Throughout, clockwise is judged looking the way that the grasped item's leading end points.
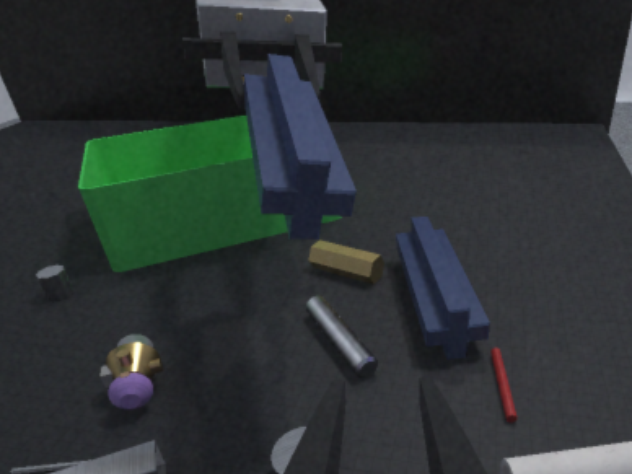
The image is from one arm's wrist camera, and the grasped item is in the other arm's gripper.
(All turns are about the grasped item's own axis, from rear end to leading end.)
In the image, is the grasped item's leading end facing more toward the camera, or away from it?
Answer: Toward
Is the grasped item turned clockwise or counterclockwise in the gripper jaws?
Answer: Counterclockwise
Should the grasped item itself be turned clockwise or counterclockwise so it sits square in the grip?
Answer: Clockwise
